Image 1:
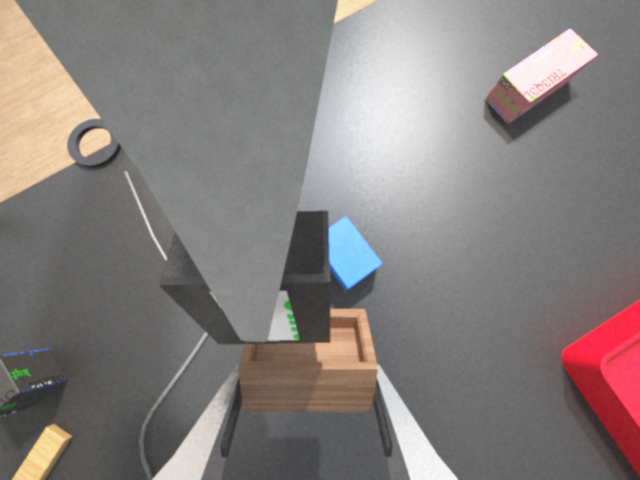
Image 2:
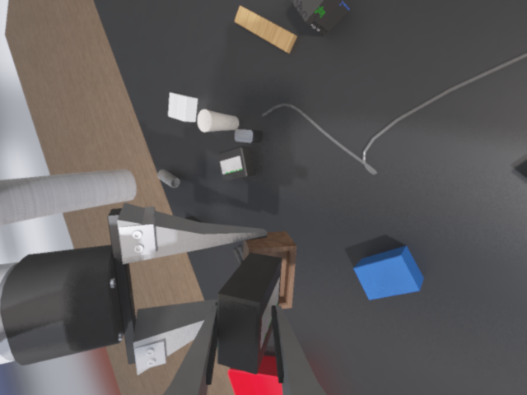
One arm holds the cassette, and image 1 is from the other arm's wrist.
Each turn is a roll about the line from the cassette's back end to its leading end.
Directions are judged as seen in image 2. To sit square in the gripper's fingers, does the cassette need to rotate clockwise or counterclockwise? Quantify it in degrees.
counterclockwise, 0.9 degrees
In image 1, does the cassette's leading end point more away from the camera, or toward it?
away
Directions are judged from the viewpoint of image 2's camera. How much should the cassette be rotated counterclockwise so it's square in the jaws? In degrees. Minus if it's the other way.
0.9
